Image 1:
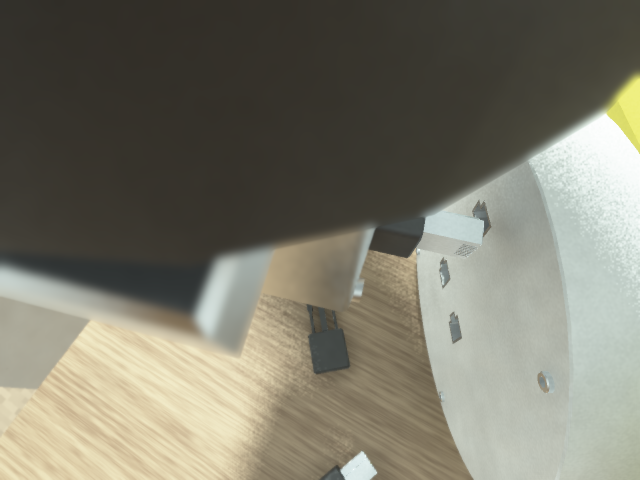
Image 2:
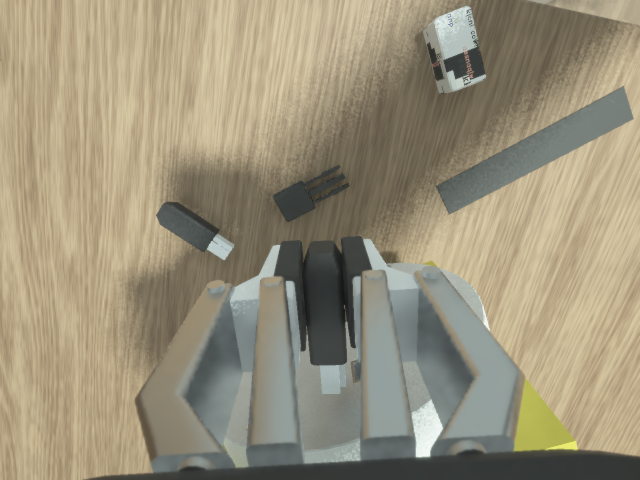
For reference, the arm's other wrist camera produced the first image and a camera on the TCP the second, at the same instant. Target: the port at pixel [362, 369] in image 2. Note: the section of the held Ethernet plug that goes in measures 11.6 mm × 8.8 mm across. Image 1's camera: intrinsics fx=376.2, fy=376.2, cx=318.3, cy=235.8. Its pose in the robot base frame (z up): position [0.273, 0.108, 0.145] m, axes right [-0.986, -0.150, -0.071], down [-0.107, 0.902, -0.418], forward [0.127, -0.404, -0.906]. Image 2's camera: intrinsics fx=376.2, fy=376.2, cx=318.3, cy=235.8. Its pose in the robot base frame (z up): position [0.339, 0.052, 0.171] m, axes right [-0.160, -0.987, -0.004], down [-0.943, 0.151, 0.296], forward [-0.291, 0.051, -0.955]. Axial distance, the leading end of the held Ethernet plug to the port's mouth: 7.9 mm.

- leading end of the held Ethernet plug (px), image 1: (474, 240)
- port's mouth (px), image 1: (480, 224)
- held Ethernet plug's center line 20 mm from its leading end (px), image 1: (399, 224)
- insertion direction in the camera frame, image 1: [1.00, -0.07, -0.05]
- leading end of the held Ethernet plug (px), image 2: (331, 382)
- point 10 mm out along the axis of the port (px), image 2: (354, 349)
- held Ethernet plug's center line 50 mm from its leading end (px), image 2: (322, 262)
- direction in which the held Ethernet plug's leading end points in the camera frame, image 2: [0.07, 0.93, 0.36]
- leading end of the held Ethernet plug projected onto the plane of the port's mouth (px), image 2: (338, 399)
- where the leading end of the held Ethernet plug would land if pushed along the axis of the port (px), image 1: (505, 238)

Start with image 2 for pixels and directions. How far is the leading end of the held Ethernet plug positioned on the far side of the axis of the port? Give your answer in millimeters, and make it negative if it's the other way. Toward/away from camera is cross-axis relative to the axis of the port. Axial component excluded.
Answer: -10.9

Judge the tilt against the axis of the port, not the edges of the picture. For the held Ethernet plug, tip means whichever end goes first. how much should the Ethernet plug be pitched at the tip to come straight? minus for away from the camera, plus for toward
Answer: +7.1°

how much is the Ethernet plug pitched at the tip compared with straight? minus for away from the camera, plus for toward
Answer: -7.1°

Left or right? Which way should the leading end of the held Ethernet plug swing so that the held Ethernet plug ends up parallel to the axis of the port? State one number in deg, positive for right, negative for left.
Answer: 15.1

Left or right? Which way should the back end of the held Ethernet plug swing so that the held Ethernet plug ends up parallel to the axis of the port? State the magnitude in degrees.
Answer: left, 15.1°

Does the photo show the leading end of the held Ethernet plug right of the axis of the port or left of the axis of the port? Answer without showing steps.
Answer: left

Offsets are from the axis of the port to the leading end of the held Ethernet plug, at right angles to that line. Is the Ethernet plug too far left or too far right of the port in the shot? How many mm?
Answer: Left, 13.2 mm

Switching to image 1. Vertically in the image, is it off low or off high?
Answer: Low

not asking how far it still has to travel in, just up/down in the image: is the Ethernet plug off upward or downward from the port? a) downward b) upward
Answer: a
